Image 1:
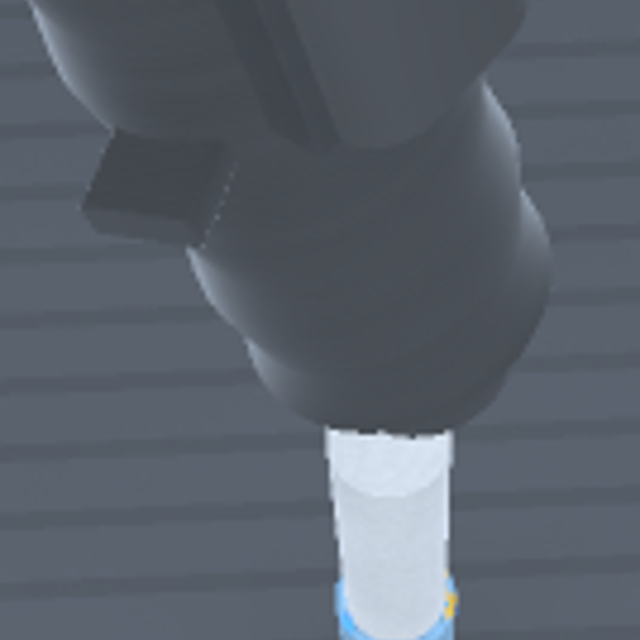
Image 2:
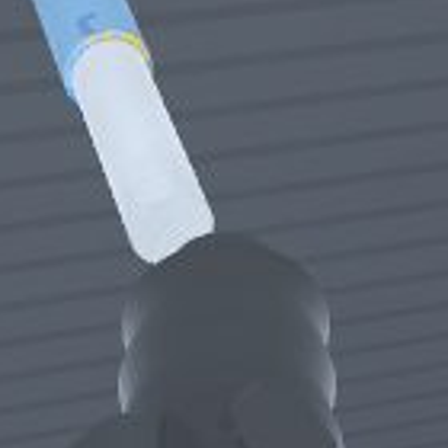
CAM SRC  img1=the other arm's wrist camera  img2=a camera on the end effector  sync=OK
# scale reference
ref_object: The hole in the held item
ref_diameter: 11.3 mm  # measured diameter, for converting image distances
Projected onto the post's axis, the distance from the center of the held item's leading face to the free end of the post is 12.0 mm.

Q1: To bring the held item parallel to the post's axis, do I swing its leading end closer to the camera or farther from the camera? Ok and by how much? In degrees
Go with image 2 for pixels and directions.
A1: 10° closer
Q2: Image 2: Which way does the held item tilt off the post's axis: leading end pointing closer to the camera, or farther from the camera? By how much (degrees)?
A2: 10° farther
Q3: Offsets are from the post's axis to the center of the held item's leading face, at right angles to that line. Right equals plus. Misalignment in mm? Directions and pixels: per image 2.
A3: 4 mm
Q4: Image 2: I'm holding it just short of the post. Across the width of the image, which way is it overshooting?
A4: To the right.
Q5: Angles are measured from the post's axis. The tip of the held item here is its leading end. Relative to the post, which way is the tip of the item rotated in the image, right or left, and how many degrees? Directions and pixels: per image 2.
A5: Right, 13 degrees
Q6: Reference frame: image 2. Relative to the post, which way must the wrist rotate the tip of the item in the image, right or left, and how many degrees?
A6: Left, 13 degrees
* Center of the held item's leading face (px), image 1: (427, 358)
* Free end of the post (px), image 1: (388, 440)
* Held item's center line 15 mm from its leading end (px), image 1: (373, 245)
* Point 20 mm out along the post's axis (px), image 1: (383, 318)
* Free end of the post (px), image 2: (172, 230)
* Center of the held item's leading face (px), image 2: (224, 281)
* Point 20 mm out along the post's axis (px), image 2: (214, 334)
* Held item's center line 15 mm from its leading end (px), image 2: (226, 358)
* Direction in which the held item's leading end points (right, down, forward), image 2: [-0.01, -0.73, 0.69]
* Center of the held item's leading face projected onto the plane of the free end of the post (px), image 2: (199, 220)
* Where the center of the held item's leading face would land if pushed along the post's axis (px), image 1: (427, 428)
